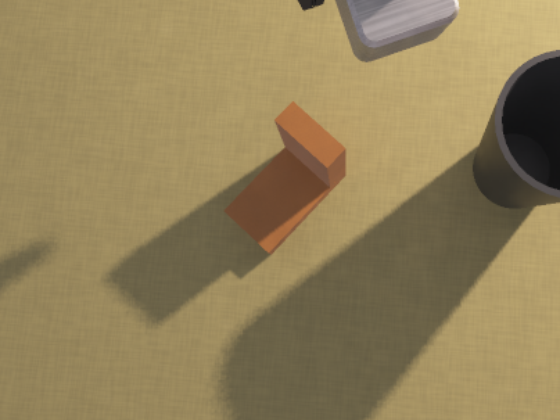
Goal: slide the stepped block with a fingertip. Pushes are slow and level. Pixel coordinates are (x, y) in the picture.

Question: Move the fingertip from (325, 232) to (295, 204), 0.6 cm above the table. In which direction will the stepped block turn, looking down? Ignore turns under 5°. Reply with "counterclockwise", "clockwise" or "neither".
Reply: clockwise
